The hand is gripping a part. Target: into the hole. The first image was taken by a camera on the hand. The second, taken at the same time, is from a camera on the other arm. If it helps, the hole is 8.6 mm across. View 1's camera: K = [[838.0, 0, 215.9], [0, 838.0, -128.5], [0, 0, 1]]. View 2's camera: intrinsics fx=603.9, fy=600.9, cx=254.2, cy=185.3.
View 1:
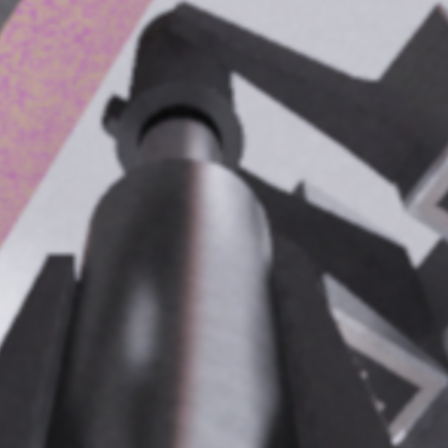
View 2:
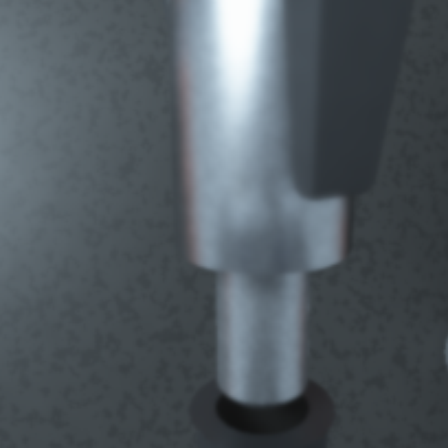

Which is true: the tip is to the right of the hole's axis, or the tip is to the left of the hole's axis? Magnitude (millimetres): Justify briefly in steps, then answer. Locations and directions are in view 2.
Tip at (262, 390), hole at (262, 406)
Gap along the axis ≈ 1.6 mm
Pushed straight in, it lands at (262, 406)
Its miss has a component of 0.0 px left
Scale that way ≈ 11.03 px/mm
Offset = 0.0 / 11.03 = 0.0 mm
So: 0.0 mm

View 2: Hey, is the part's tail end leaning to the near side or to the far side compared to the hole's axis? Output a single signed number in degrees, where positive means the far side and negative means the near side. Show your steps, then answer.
If it were straight, the part would be seen about 59° from end-on
It's seen about 59° from end-on
Its tail end leans 59 - 59 = 0°
So: 0
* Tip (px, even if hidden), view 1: (179, 151)
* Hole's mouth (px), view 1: (179, 142)
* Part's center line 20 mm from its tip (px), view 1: (176, 291)
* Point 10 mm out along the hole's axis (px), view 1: (178, 200)
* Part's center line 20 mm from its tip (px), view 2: (263, 173)
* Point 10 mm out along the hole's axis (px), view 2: (262, 304)
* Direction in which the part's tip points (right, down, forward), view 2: [0.00, 0.98, 0.22]
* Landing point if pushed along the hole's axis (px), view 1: (179, 142)
